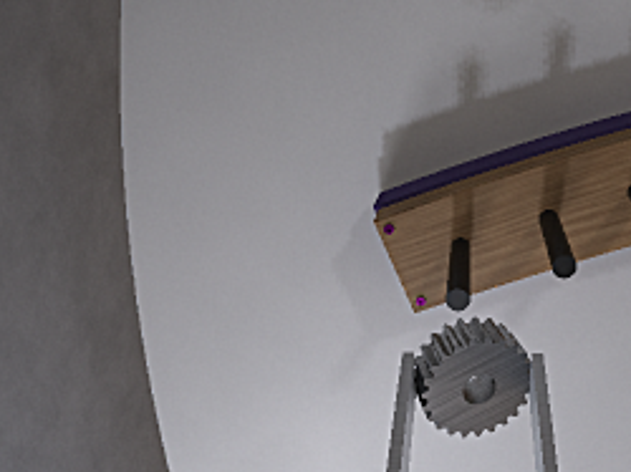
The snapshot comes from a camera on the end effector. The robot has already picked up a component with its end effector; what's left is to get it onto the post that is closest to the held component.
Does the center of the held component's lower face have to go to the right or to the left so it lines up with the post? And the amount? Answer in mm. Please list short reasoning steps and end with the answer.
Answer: Leading end at [466, 367], post at [457, 300]
Gap along the axis ≈ 49.3 mm
Pushed straight on, it lands at [468, 292]
Its miss has a component of 9.9 px to the right
Scale that way ≈ 2.73 px/mm
Offset = 9.9 / 2.73 = 3.6 mm
Answer: Left, 3.6 mm
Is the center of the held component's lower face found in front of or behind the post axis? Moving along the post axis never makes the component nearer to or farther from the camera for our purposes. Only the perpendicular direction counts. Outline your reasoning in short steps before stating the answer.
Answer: Leading end at [466, 367], post at [457, 300]
Gap along the axis ≈ 49.3 mm
Pushed straight on, it lands at [468, 292]
Its miss has a component of 8.2 px toward the viewer
Scale that way ≈ 2.43 px/mm
Offset = 8.2 / 2.43 = 3.4 mm
Answer: In front
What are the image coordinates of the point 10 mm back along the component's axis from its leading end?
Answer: [477, 385]
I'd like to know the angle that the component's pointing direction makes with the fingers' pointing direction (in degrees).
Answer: 19°
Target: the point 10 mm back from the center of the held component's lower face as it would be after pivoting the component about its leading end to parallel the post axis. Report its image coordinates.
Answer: [466, 386]
